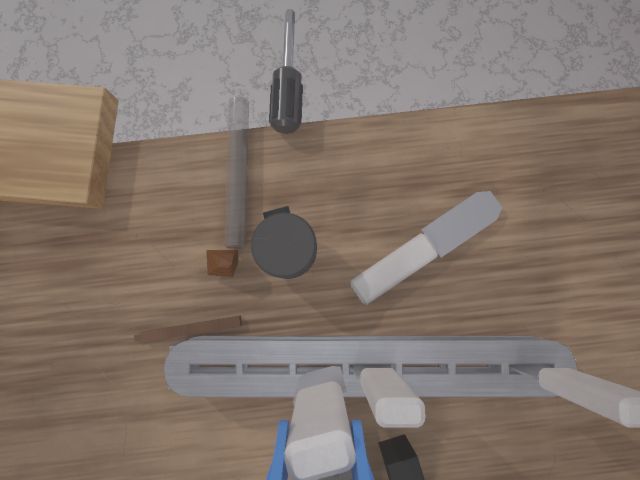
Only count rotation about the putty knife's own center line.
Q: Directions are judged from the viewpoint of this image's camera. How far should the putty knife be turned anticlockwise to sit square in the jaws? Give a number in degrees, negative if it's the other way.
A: -14
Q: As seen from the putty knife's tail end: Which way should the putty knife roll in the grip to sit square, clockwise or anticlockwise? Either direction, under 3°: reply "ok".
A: Clockwise
